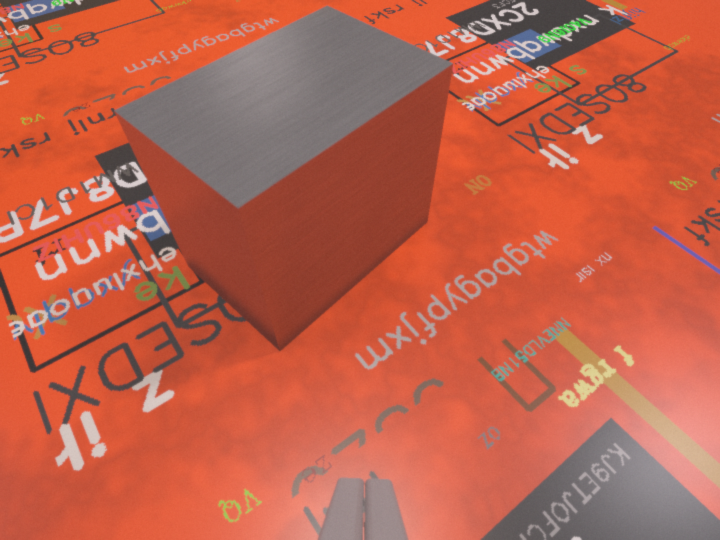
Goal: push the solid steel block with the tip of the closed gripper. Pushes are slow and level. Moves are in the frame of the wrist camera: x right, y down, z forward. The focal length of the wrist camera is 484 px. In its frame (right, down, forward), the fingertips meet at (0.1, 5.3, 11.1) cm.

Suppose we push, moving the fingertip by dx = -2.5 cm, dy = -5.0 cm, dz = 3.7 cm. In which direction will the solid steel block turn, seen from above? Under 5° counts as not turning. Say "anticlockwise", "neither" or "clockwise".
clockwise
